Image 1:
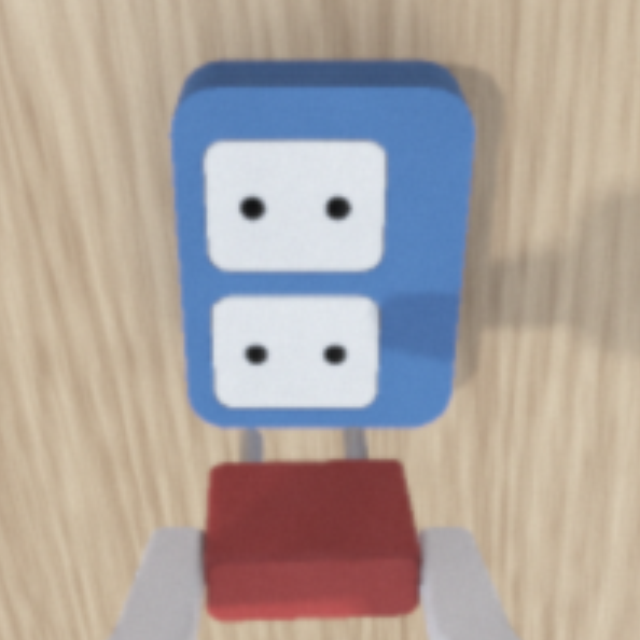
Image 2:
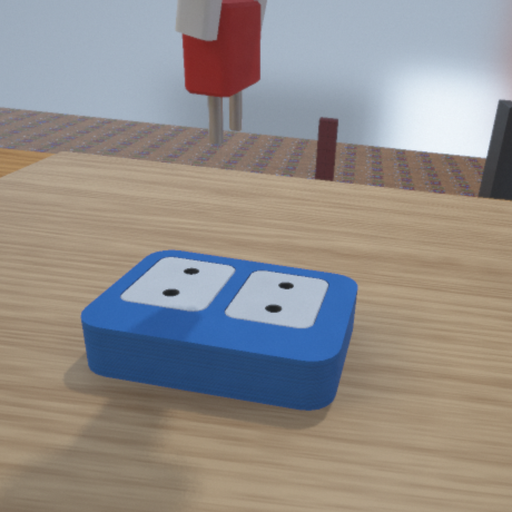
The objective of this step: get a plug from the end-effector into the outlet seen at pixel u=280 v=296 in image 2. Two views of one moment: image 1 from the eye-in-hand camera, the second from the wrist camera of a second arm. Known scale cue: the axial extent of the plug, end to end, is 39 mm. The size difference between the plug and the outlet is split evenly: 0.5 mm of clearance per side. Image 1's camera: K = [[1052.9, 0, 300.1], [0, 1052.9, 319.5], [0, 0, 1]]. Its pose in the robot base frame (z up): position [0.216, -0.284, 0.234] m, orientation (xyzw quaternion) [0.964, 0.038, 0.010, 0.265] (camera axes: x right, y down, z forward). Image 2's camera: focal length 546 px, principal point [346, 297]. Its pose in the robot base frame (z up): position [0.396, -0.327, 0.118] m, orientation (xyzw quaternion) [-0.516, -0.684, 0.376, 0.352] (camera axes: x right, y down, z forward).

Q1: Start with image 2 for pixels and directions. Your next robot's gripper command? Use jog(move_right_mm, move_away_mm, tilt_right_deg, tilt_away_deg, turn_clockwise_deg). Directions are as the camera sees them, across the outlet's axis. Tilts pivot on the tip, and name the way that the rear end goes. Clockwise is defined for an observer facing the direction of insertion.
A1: jog(19.4, -4.0, 1, 2, 0)
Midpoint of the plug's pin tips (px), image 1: [302, 435]
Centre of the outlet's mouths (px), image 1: [295, 208]
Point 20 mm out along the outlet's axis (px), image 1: [294, 249]
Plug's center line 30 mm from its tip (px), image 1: [310, 547]
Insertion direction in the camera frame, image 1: [0.00, -0.51, 0.86]
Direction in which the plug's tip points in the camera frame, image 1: [-0.04, -0.51, 0.86]
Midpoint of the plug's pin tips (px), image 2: [226, 136]
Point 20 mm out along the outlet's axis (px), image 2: [282, 247]
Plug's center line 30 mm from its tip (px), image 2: [224, 35]
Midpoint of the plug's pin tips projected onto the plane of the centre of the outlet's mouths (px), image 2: [227, 290]
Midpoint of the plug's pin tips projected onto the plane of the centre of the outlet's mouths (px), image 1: [302, 286]
